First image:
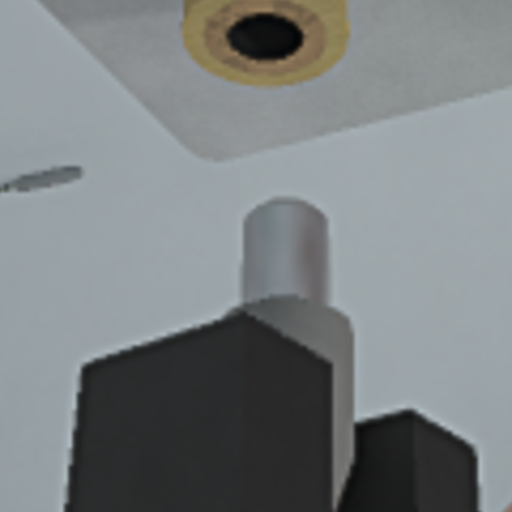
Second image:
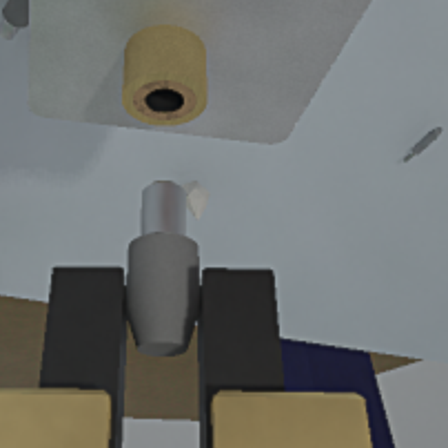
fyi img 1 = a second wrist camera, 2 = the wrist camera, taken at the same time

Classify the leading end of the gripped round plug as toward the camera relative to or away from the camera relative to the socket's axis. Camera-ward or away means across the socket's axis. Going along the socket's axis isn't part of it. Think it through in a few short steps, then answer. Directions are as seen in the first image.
The first image: tip at (286, 212), socket at (265, 37)
The second image: tip at (164, 188), socket at (164, 100)
Let g be the gap along the axis, d the offset away from the first image's camera, and s the offset to the right in the first image
s ≈ 3.0 mm
In the first image it looks 19.2 mm out along the axis: 0.78 g + 0.62 d - 0.01 s = 19.2
In the second image it looks 0.2 mm across the axis (right is positive): 0.79 d + 0.61 s = 0.2
Solving: g = 26.3 mm, d = -2.1 mm
Final answer: toward
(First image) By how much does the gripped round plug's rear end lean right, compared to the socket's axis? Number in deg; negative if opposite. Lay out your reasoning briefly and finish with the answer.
Tip at (286, 212)
10 mm back along its center line: (285, 294)
If it were straight, that would be at (285, 294)
The difference has a component of 0.0 px right
At about 9.44 px/mm, that's 0.0 / 9.44 = 0.0 mm
Its rear end leans asin(0.0 / 10) = 0° that way
Final answer: 0
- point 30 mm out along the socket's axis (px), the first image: (258, 251)
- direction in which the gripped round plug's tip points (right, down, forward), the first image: [0.01, -0.83, 0.56]
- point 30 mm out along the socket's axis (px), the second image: (163, 211)
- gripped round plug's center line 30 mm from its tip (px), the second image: (162, 327)
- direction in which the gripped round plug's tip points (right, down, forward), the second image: [0.01, -0.83, 0.56]
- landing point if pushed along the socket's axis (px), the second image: (165, 91)
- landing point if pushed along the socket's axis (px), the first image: (289, 27)
